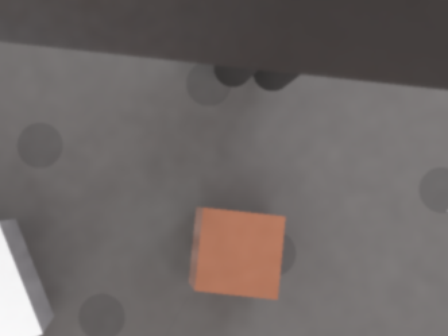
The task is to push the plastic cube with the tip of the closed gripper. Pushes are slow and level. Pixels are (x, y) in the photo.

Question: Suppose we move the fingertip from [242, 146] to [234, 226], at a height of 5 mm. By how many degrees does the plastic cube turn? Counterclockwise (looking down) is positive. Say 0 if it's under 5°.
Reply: 0
